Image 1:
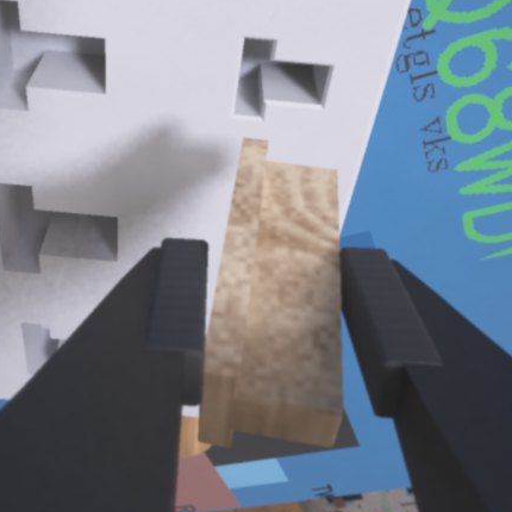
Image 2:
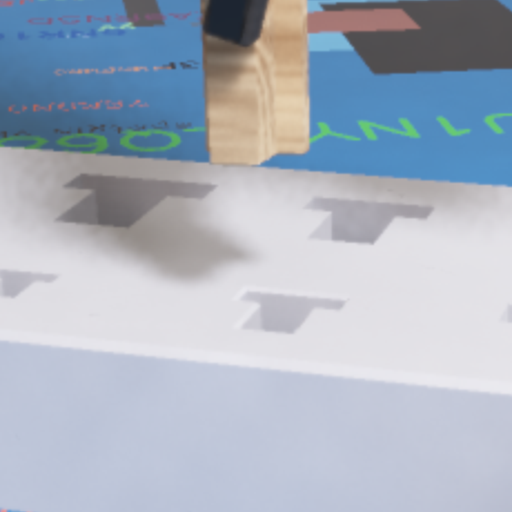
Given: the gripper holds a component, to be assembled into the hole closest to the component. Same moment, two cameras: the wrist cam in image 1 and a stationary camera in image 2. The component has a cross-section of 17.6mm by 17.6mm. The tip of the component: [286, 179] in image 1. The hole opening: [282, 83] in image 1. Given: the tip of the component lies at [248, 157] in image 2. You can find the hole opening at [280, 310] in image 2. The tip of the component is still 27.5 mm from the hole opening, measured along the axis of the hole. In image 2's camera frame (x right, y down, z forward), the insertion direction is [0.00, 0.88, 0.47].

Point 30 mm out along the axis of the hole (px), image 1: [293, 165]
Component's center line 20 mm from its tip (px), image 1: [280, 257]
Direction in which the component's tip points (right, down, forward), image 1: [0.17, -0.60, 0.78]
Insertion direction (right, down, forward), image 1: [0.05, -0.59, 0.81]
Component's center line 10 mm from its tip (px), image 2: [246, 98]
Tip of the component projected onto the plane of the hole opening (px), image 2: [253, 307]
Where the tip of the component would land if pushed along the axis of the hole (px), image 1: [277, 103]
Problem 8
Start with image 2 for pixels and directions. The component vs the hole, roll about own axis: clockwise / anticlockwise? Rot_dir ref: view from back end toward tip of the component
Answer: Anticlockwise
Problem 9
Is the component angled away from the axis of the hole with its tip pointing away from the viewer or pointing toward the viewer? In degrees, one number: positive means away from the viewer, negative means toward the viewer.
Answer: -7
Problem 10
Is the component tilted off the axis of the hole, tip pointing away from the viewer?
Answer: No
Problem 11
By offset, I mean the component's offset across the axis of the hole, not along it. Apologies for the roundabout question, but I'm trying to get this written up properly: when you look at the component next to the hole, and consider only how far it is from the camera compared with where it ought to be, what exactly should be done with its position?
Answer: Move it closer to the camera
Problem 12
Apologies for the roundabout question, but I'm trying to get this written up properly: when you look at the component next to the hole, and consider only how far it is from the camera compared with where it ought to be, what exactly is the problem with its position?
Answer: It's too far from the camera
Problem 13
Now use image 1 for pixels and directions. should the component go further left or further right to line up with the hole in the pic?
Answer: further right
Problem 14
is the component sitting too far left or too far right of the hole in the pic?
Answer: too far left
